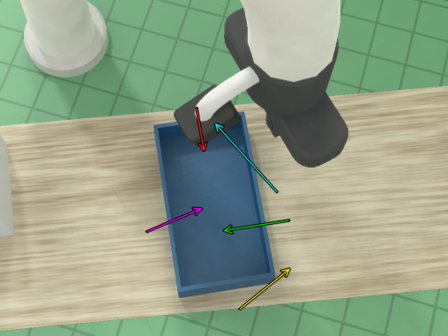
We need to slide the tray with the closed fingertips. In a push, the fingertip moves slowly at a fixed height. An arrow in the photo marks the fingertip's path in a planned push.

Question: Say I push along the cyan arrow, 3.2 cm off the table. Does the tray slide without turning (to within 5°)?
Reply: No
